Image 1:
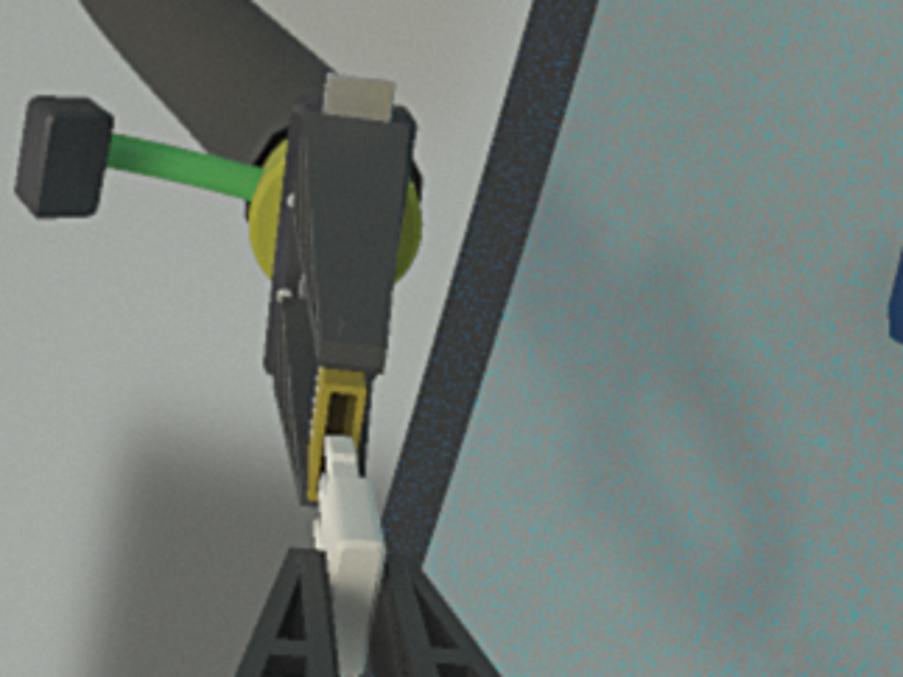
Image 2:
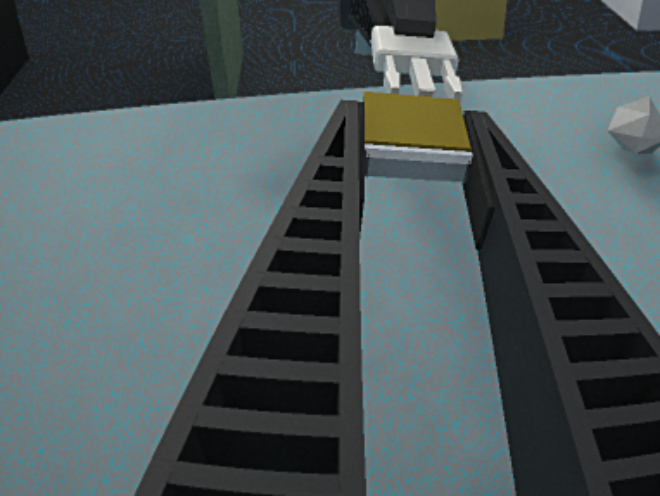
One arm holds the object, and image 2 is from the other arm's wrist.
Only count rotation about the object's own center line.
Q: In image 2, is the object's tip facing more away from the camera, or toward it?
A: Toward
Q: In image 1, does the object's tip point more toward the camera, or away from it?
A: Away
